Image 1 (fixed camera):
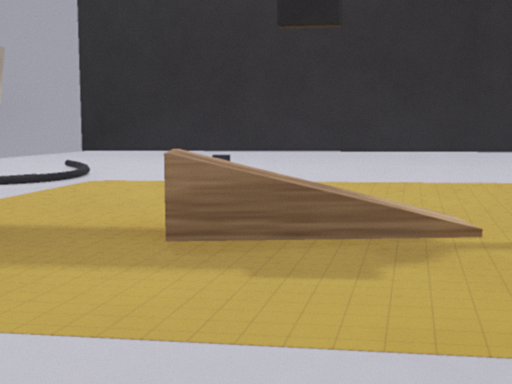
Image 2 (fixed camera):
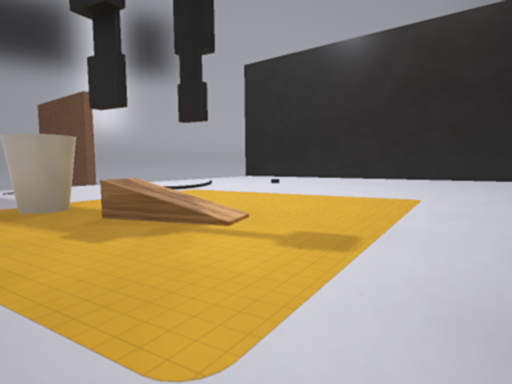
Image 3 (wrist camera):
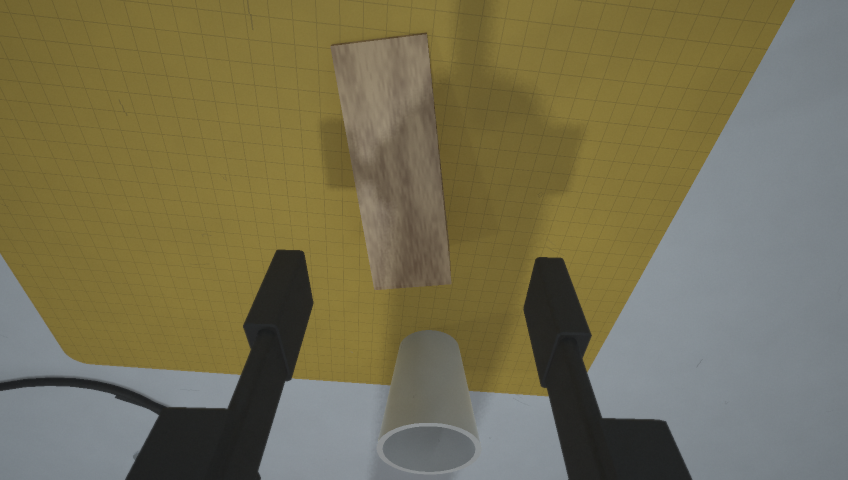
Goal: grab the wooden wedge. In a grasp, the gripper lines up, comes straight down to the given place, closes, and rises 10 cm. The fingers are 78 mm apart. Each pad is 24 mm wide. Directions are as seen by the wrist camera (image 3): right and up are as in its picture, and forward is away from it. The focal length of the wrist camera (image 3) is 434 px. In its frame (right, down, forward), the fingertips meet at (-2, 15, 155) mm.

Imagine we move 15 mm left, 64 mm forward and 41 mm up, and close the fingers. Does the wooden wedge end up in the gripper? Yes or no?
Yes

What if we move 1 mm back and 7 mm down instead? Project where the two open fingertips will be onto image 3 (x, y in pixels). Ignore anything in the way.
(308, 298) and (529, 304)
